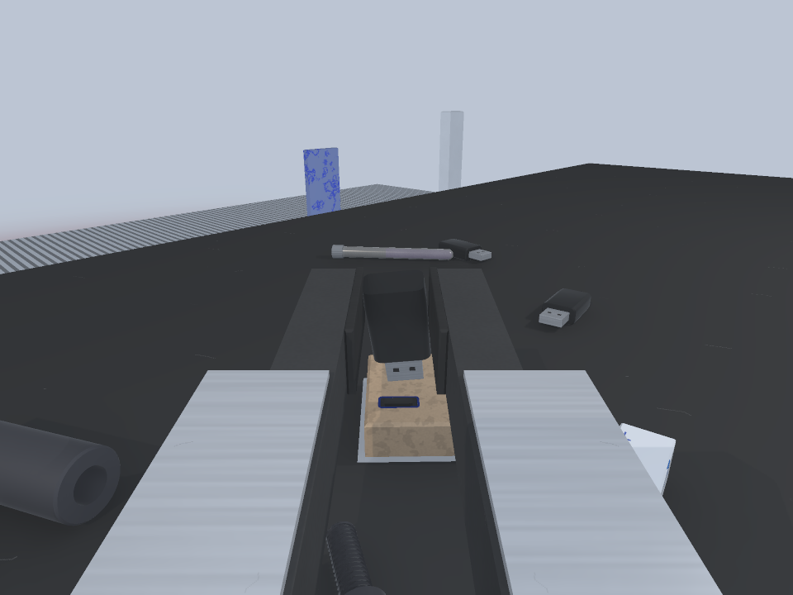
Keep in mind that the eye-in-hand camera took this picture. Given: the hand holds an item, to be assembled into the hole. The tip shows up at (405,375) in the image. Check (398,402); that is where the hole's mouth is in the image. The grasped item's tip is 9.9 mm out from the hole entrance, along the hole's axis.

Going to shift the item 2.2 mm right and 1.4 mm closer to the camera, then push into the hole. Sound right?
Not yet. That move goes the wrong way. Tilt the item's rear end 5 deg right and 17 deg farther from the camera, pivoting on its tip. Move the item 2.2 mm left and 1.4 mm closer to the camera. Then slide it straight in.
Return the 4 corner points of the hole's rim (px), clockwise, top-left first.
(380,397), (416,397), (417,406), (380,406)
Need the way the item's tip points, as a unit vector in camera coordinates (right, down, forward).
[0.10, 0.75, 0.66]
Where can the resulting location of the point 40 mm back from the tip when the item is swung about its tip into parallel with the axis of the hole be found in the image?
(406,263)
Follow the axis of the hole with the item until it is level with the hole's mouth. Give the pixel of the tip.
(405,399)
